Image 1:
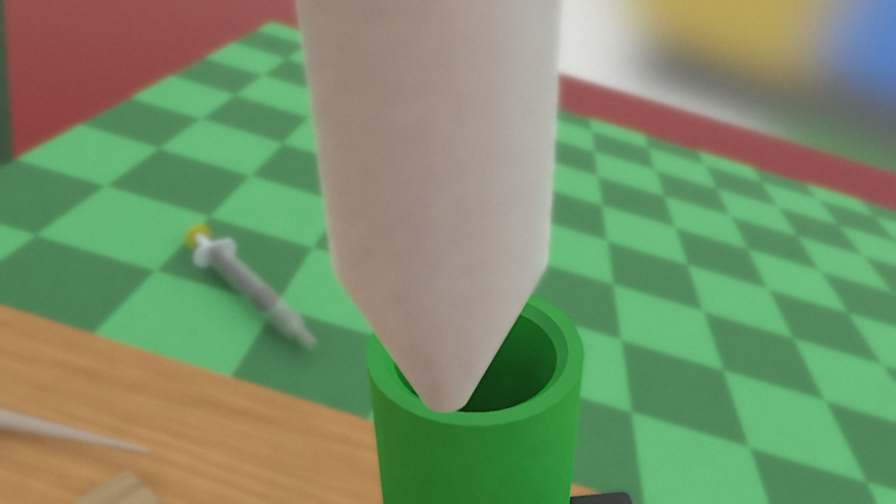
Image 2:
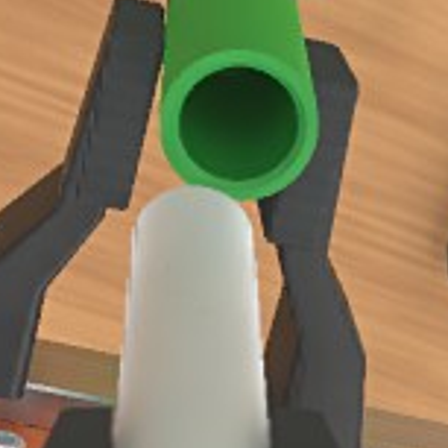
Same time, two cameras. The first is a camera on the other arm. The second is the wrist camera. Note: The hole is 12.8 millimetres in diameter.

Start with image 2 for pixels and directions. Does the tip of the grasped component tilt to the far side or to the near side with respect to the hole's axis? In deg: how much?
0°
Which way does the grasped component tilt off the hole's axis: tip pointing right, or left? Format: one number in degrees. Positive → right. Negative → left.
0
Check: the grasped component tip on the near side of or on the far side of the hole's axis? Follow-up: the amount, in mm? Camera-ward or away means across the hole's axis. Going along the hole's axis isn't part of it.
7.2 mm to the far side
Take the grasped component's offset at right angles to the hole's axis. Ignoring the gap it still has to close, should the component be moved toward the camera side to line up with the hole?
Yes
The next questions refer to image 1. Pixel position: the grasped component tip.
[445, 395]
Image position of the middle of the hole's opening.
[474, 345]
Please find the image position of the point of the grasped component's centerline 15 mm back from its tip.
[437, 188]
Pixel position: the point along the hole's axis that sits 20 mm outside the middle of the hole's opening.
[473, 96]
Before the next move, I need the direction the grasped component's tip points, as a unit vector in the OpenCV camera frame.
[0.03, 0.85, 0.52]
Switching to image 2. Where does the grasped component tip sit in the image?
[193, 201]
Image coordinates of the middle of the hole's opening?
[238, 127]
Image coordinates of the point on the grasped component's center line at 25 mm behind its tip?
[192, 303]
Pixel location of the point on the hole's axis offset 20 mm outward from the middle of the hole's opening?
[242, 199]
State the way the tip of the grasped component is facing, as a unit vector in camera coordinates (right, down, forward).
[0.01, -0.47, 0.88]
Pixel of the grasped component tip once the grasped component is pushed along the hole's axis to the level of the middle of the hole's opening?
[193, 191]
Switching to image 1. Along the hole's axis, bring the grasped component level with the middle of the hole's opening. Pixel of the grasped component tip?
[446, 426]
